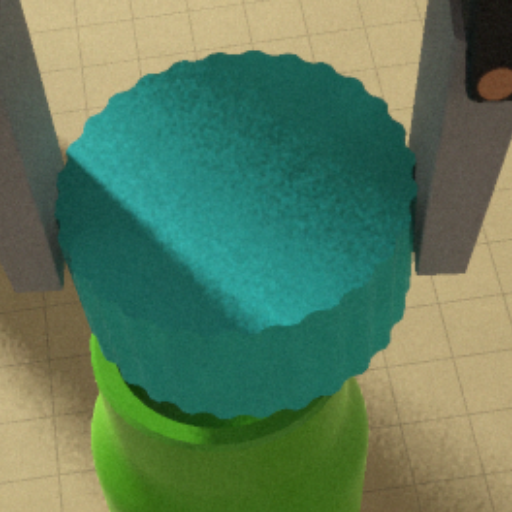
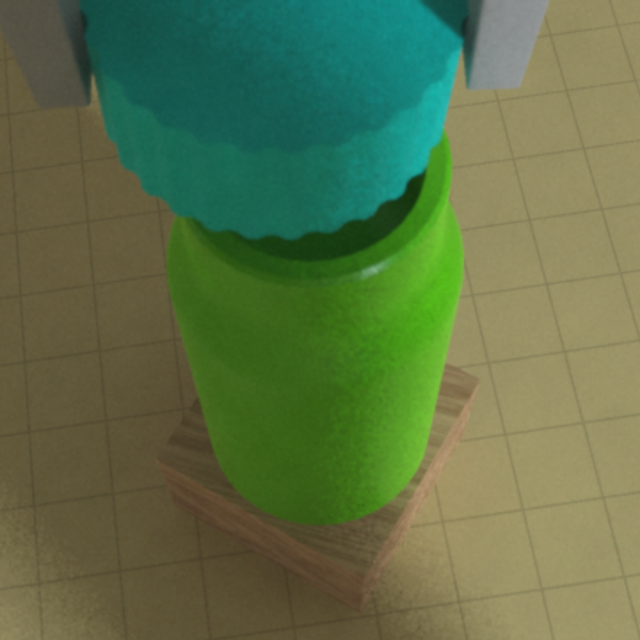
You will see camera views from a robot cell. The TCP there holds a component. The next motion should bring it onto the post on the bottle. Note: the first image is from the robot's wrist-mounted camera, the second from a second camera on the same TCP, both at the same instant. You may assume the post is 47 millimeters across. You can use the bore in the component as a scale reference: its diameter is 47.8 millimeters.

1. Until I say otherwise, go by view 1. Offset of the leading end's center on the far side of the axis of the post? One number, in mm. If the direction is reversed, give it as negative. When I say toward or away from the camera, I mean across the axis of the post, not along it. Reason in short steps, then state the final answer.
View 1: leading end at (245, 278), post at (219, 335)
View 2: leading end at (274, 88), post at (311, 160)
Let g be the gap along the axis, d the offset away from view 1's camera, and s the offset to the right in view 1
s ≈ 5.2 mm
In view 1 it looks 8.6 mm out along the axis: 0.58 g + 0.81 d - 0.02 s = 8.6
In view 2 it looks 11.0 mm out along the axis: 0.56 g - 0.83 d - 0.05 s = 11.0
Solving: g = 17.5 mm, d = -1.8 mm
Answer: -1.8
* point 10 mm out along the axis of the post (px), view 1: (216, 300)
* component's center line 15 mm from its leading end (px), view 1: (236, 215)
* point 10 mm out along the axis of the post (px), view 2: (310, 124)
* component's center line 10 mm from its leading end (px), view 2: (274, 45)
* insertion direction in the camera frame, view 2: [0.04, 0.38, 0.92]
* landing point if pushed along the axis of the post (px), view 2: (279, 153)
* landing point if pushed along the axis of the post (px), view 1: (249, 341)
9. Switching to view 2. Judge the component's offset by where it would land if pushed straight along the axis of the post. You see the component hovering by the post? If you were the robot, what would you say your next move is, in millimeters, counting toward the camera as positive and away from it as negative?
+1.6 mm
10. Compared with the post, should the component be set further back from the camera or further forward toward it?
Further forward
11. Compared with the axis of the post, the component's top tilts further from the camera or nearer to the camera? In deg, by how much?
0°
